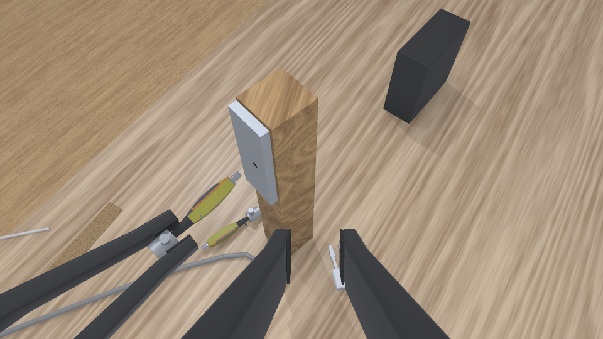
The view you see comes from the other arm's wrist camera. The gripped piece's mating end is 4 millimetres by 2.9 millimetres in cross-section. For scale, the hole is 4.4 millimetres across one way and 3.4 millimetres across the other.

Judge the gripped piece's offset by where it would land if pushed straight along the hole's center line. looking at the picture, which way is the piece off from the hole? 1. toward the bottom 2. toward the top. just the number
2

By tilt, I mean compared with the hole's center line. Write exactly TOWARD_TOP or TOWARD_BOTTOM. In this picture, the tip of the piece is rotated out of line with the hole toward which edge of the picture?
TOWARD_TOP

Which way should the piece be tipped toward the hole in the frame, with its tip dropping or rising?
dropping

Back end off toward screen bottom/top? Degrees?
Toward screen bottom, 7.4°

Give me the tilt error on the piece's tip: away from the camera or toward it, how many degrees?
Away from the camera, 3.6°

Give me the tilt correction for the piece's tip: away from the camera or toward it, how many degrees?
Toward the camera, 3.6°
